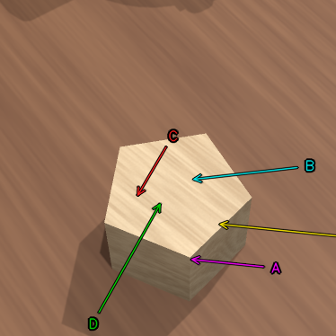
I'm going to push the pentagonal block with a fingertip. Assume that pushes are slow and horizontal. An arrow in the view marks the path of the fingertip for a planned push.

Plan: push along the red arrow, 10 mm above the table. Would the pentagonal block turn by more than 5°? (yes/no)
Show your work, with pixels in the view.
The push goes from (166, 146) to (137, 194).
In the view, it goes mostly down.
The center of mass is at (175, 215). Projected to the push's height, it's at (175, 225).
The push's line passes left of the center of mass.
Pushing down, left of the center of mass, turns it counterclockwise.
Answer: yes
